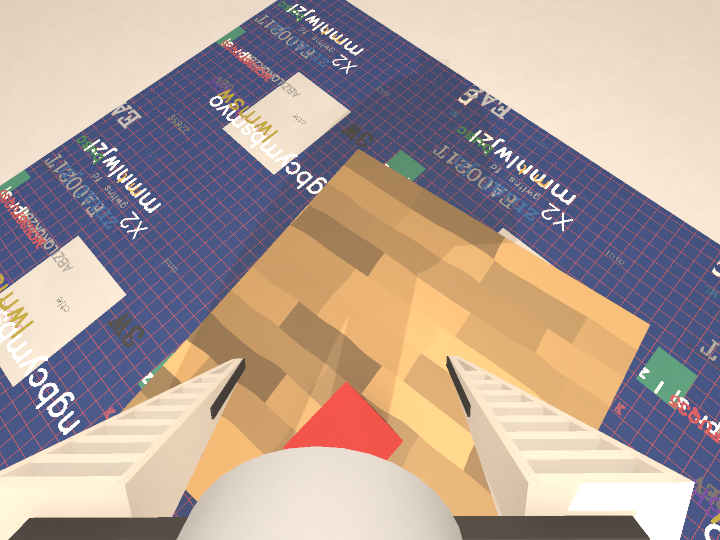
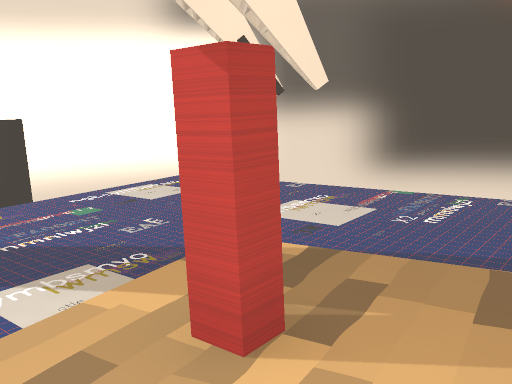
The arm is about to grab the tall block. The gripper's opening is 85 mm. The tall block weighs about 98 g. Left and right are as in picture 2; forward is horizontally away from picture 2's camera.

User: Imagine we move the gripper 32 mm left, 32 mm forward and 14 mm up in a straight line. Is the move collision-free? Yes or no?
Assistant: No
